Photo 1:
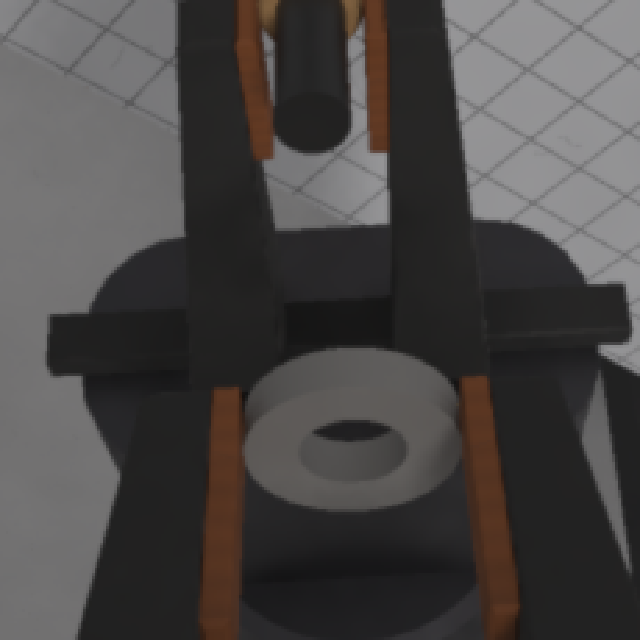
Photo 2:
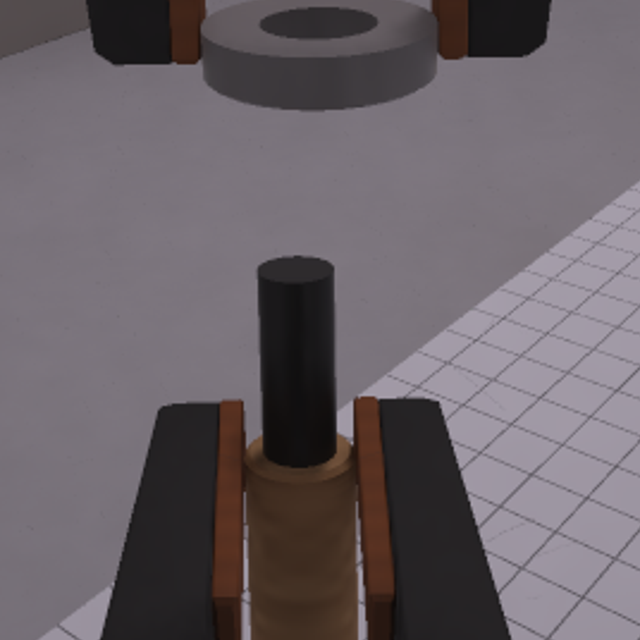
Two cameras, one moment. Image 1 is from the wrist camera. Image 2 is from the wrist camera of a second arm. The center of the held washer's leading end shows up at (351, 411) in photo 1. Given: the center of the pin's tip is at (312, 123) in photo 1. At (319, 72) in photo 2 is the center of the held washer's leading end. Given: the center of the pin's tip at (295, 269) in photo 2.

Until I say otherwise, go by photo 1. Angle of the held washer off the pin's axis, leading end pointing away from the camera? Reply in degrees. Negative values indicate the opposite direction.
-7
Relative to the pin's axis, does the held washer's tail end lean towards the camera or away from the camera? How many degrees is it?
away, 7°
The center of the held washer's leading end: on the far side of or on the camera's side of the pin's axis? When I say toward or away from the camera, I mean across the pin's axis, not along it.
far side
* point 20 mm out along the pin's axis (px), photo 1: (314, 261)
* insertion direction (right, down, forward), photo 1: [-0.04, -0.58, 0.82]
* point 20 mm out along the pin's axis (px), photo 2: (291, 75)
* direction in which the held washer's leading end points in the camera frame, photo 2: [0.03, 0.94, 0.35]
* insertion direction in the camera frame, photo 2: [0.02, 0.97, 0.24]
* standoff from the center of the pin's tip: 2.3 cm
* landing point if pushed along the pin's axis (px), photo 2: (324, 329)
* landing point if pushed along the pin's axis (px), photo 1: (344, 241)
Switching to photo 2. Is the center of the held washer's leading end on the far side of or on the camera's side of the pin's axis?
camera's side
